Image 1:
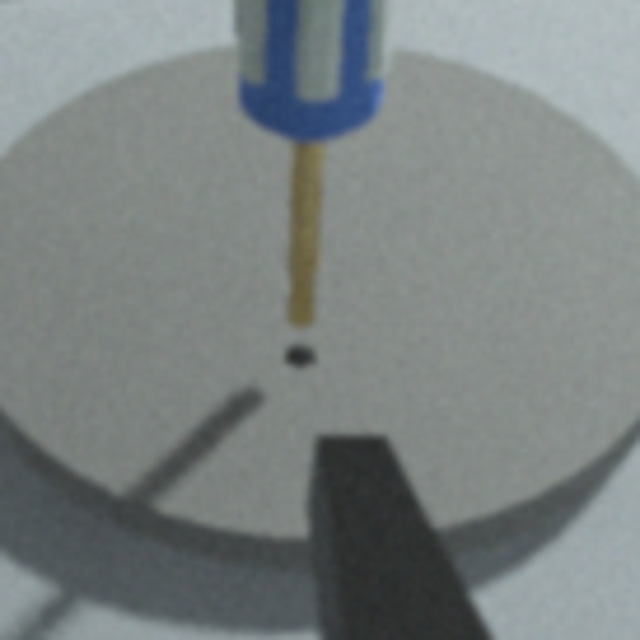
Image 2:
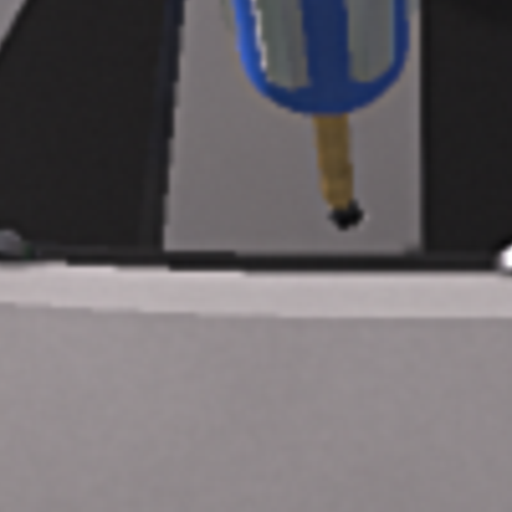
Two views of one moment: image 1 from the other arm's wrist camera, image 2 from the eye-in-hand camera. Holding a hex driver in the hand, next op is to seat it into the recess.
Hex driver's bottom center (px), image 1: (301, 320)
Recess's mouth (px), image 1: (299, 356)
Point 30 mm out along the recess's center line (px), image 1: (305, 198)
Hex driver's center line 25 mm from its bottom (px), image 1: (306, 186)
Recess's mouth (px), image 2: (348, 214)
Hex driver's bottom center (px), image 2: (338, 196)
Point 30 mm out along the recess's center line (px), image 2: (339, 112)
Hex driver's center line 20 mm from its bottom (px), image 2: (331, 127)
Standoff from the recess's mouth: 6.1 mm
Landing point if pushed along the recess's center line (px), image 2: (339, 214)
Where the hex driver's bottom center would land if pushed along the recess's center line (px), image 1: (300, 350)
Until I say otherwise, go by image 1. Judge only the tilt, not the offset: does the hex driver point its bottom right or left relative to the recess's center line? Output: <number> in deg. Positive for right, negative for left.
0
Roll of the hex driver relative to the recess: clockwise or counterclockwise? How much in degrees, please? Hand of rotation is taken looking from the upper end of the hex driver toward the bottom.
Hard to tell from this view: somewhere between 11° clockwise and 27° counterclockwise. A closer look or another angle would help.
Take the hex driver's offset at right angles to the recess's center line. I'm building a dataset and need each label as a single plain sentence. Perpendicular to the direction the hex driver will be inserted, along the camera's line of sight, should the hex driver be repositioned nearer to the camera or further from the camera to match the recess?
It should be repositioned nearer to the camera.
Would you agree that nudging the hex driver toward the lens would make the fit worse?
No
